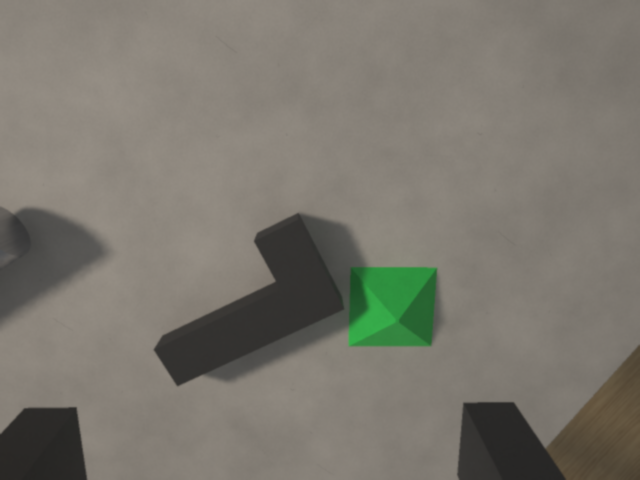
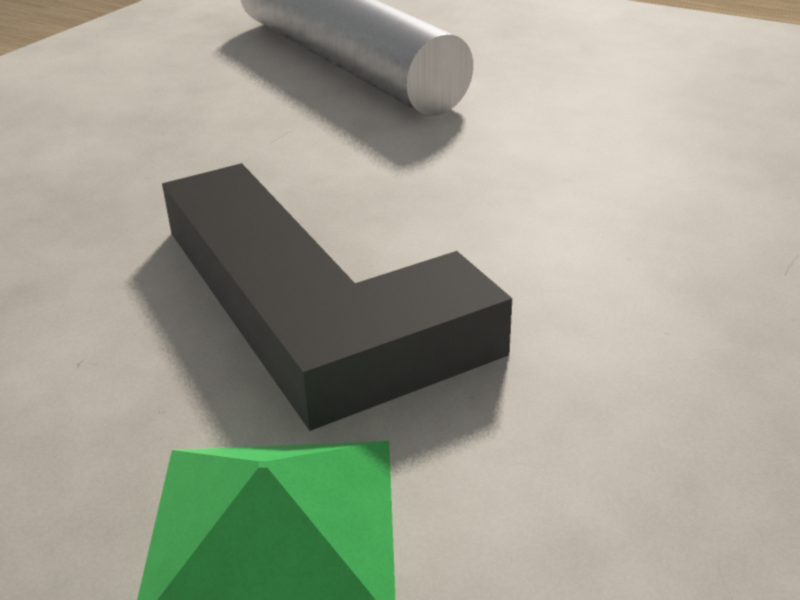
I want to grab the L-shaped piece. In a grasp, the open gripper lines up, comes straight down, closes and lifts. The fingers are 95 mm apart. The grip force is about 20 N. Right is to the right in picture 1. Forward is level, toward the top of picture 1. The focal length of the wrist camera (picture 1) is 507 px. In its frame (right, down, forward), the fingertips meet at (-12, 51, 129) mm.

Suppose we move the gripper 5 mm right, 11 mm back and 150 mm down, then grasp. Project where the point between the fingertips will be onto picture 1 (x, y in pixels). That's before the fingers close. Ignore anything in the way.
(301, 279)

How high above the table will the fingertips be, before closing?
24 mm

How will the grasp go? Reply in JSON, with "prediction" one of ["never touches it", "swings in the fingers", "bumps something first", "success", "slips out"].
{"prediction": "never touches it"}
